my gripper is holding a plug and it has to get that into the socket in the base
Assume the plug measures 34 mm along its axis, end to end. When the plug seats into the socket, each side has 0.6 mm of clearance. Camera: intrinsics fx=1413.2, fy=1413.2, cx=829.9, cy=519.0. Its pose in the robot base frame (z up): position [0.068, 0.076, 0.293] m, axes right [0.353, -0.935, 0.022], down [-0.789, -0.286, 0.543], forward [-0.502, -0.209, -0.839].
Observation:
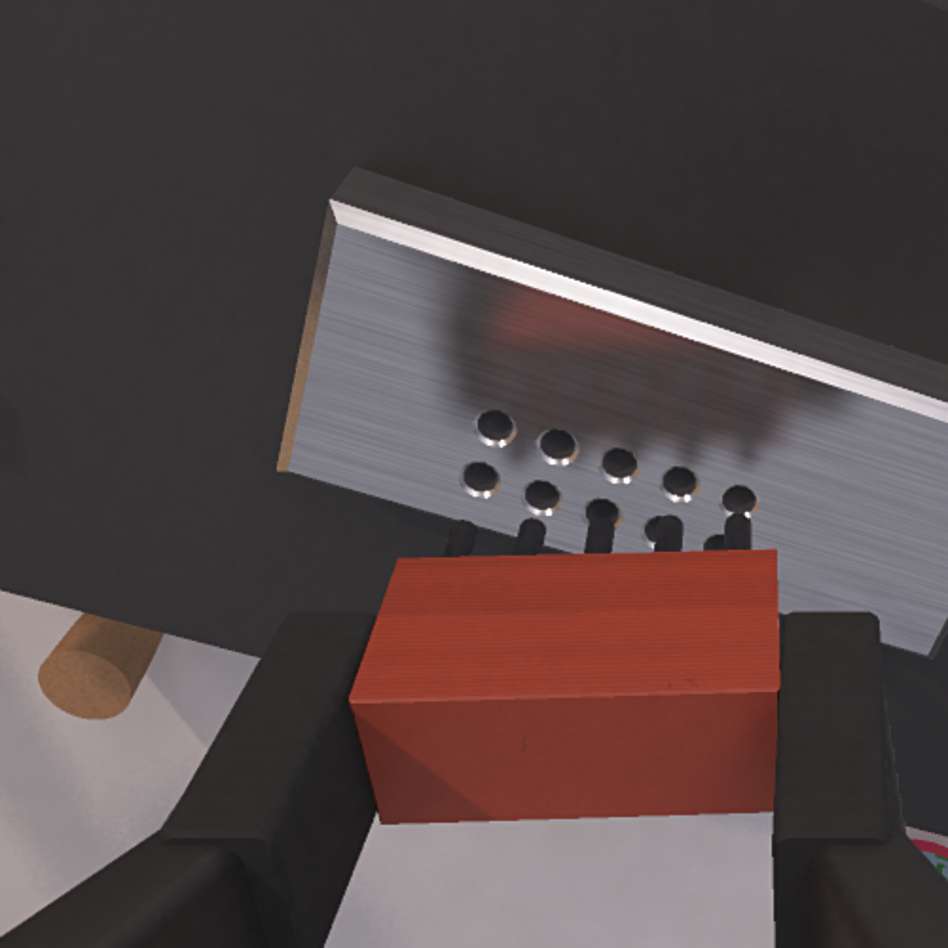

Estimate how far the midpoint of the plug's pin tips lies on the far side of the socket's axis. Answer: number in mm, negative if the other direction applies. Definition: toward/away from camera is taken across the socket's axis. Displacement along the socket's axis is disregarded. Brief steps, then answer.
Leading end at (604, 555), socket at (610, 490)
Gap along the axis ≈ 15.0 mm
Pushed straight in, it lands at (617, 488)
Its miss has a component of 3.8 px to the near side
Scale that way ≈ 6.6 px/mm
Offset = 3.8 / 6.6 = 0.6 mm
Answer: -0.6

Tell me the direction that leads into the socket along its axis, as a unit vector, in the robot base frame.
[0.00, 0.00, -1.00]

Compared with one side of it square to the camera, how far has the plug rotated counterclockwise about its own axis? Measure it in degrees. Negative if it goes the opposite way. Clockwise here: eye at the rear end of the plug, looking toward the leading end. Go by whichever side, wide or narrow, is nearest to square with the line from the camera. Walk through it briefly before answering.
Across its leading end, its midline runs from (456, 558) to (752, 551)
Square to the camera, that would run from (454, 533) to (749, 575)
So it's rolled about 12° counterclockwise
Answer: 12

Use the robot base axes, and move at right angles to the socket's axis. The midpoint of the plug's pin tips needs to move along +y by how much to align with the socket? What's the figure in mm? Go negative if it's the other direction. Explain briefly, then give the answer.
Move right ≈ -0.9 mm, along [0.11, -0.99, 0.00]
Move to the far side ≈ 0.6 mm, along [-0.99, -0.11, 0.00]
y: -0.9 × -0.99 + 0.6 × -0.11 = 0.8 mm
Answer: 0.8

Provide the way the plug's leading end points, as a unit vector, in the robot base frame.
[0.02, 0.03, -1.00]

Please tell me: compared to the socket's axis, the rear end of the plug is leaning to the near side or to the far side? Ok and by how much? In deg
Far side, 1°

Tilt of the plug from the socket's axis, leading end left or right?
Left

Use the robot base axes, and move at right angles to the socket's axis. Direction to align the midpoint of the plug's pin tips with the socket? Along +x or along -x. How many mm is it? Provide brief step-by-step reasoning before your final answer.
Move right ≈ -0.9 mm, along [0.11, -0.99, 0.00]
Move to the far side ≈ 0.6 mm, along [-0.99, -0.11, 0.00]
x: -0.9 × 0.11 + 0.6 × -0.99 = -0.7 mm
Answer: -x, 0.7 mm

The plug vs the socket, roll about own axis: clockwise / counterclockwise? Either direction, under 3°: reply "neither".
Counterclockwise

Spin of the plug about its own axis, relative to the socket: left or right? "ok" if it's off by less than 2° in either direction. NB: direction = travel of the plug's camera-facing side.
Left
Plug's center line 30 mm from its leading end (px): (578, 728)
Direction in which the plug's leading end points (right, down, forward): [-0.04, -0.57, 0.82]
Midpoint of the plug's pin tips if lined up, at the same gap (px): (596, 557)
